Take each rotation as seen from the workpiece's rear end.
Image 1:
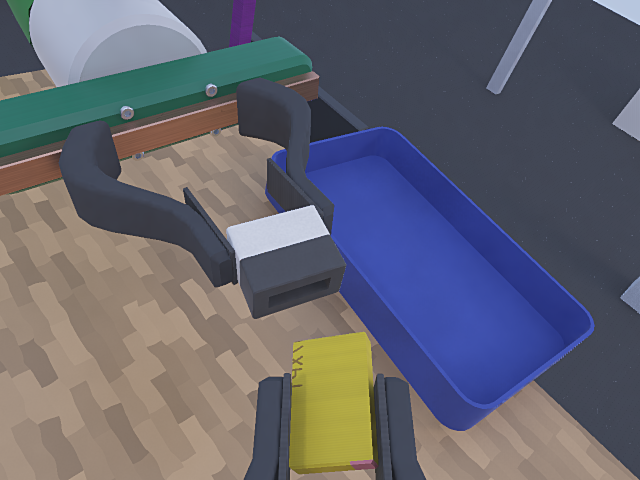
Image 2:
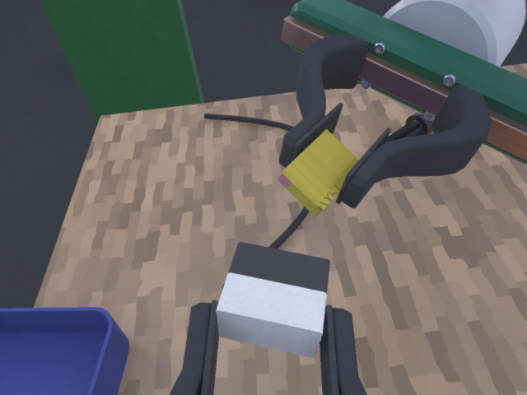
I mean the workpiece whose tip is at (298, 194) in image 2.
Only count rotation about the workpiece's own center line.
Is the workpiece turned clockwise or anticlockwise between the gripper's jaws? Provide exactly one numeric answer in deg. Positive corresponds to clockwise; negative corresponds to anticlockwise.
-18.4
